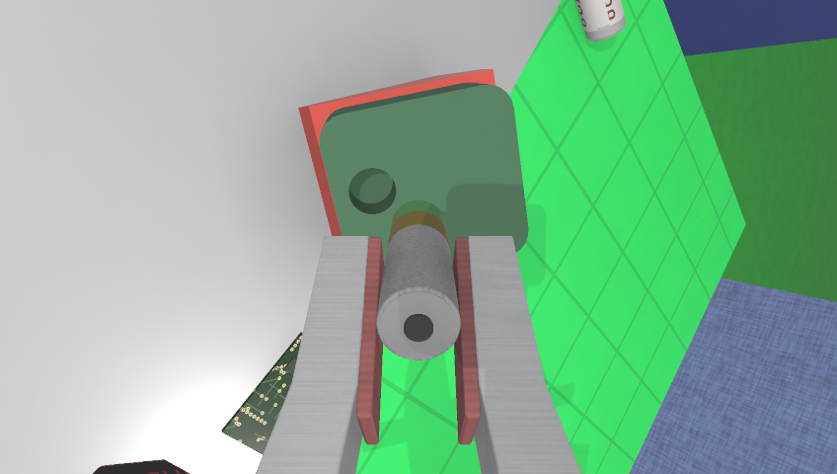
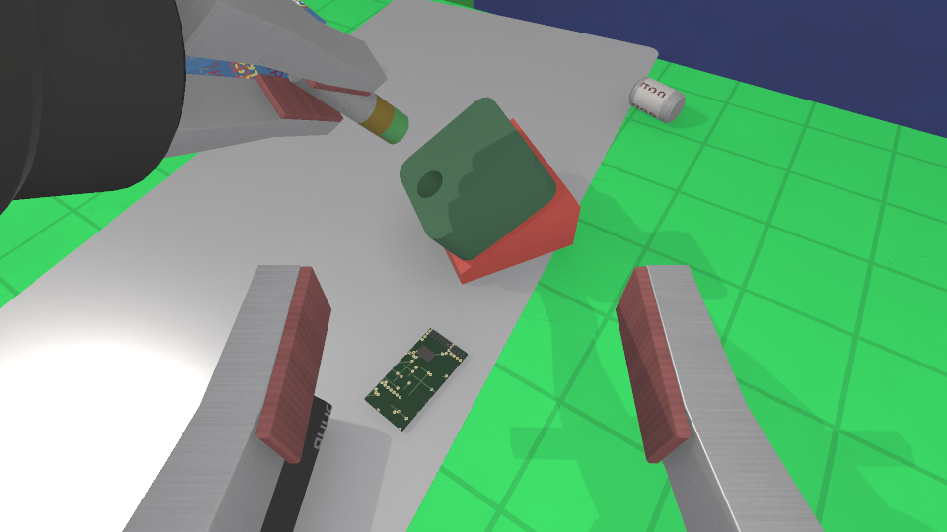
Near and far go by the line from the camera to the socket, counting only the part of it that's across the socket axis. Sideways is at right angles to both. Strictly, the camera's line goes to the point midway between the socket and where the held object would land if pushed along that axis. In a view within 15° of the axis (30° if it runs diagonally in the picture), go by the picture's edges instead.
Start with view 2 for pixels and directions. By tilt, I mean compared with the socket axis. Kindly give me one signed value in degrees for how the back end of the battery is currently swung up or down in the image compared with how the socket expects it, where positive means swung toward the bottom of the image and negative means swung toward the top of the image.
+8°

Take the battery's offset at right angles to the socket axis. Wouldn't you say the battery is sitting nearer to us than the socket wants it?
Yes

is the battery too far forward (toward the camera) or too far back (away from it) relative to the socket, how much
too far forward, 4.6 mm

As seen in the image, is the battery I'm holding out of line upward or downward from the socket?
upward

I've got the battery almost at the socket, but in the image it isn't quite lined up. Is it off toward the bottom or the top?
top

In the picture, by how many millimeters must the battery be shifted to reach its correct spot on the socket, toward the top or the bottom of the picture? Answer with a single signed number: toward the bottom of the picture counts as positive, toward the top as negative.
+9.3 mm
